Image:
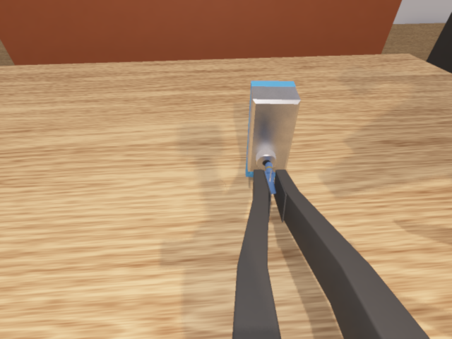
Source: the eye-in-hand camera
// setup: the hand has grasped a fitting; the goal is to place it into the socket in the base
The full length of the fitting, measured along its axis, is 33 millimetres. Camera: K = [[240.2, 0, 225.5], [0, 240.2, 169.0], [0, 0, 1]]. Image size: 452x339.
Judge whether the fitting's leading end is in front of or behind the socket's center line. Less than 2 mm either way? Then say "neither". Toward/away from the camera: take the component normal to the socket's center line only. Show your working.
Tip at (268, 163), socket at (266, 163)
Gap along the axis ≈ 0.3 mm
Pushed straight in, it lands at (268, 163)
Its miss has a component of 0.8 px away from the viewer
Scale that way ≈ 0.99 px/mm
Offset = 0.8 / 0.99 = 0.8 mm
Answer: neither
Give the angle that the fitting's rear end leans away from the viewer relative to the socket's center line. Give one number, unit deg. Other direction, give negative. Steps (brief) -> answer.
Tip at (268, 163)
20 mm back along its center line: (269, 180)
If it were straight, that would be at (271, 182)
The difference has a component of 1.7 px toward the viewer
At about 1.02 px/mm, that's 1.7 / 1.02 = 1.7 mm
Its rear end leans asin(1.7 / 20) = 5° that way, so its tip points away from the viewer
Answer: -5
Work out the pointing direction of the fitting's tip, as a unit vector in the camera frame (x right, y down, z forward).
[0.12, -0.60, 0.79]
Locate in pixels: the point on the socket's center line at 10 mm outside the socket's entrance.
(267, 171)
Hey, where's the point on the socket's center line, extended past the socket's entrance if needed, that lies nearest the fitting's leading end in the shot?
(266, 163)
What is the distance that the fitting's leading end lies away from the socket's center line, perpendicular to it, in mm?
1.9 mm
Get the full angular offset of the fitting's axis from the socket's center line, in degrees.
6°
